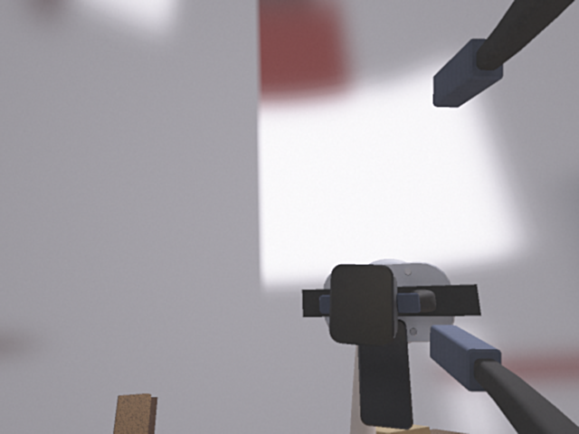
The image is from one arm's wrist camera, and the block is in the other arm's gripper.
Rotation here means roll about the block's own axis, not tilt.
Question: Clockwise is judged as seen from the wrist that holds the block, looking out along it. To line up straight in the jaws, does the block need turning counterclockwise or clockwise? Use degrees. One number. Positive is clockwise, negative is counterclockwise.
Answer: 4
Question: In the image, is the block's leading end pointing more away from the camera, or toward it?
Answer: toward
